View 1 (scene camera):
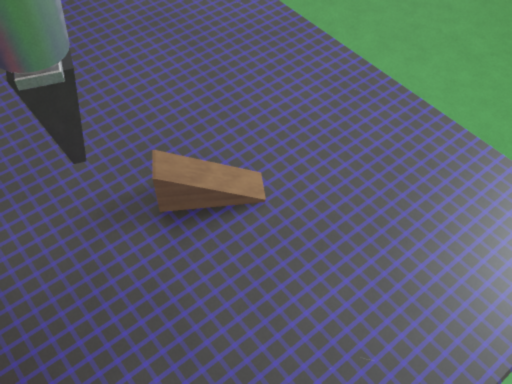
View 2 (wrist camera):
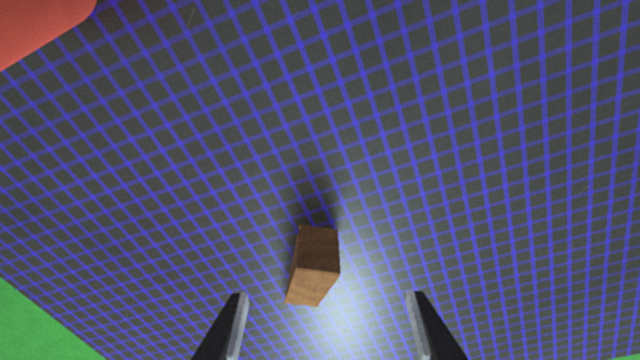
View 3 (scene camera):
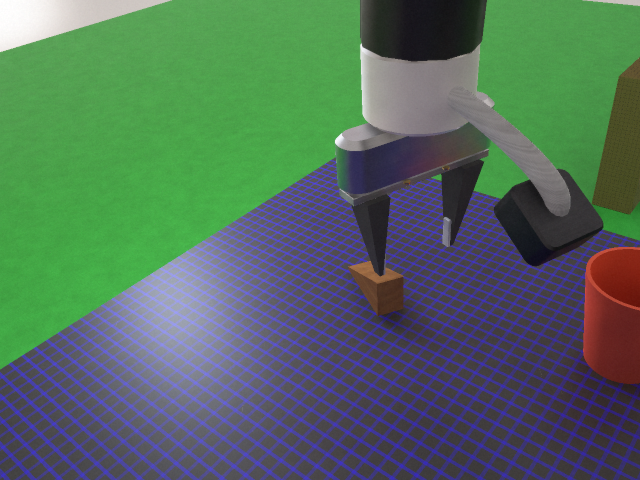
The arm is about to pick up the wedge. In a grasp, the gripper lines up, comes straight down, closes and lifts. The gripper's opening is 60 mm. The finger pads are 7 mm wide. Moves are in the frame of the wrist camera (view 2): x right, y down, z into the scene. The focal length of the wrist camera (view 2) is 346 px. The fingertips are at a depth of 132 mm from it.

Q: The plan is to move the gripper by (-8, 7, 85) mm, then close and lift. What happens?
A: It's held firmly, and lifts cleanly.

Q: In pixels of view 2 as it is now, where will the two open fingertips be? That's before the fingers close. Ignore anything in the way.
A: (263, 262) and (359, 260)

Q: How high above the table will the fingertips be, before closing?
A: 19 mm

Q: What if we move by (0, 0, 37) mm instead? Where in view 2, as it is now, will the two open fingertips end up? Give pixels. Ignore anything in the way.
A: (264, 271) and (387, 270)

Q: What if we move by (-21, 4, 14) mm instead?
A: (206, 296) and (349, 294)

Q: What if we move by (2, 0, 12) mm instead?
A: (258, 287) and (403, 286)

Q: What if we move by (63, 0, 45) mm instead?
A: (389, 267) and (506, 266)
